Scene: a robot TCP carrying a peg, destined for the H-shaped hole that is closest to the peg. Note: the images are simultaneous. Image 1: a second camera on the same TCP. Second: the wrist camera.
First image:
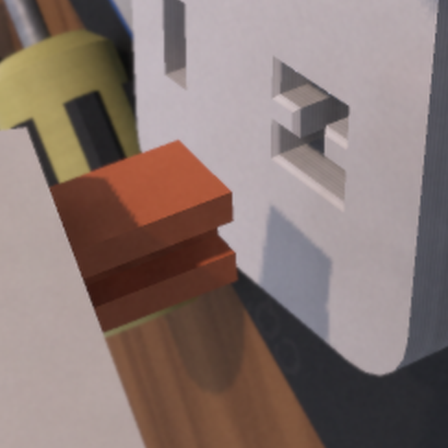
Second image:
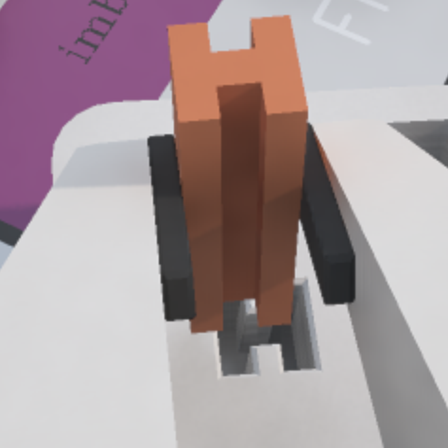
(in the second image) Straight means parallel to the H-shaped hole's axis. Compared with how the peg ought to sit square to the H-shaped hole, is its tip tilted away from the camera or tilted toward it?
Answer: Toward it
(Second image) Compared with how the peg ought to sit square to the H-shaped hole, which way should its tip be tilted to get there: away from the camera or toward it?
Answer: Away from the camera
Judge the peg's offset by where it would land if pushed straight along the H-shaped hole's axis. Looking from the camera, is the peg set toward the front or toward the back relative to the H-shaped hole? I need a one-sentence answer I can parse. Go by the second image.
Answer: It is set toward the front.
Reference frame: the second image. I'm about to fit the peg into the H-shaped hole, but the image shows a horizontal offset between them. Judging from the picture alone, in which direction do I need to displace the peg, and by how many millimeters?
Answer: Right, 3.8 mm.
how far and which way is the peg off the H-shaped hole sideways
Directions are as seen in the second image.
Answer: 3.8 mm left
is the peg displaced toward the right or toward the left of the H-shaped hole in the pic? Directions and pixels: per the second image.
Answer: toward the left
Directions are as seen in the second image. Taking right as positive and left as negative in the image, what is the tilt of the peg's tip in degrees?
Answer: 5°
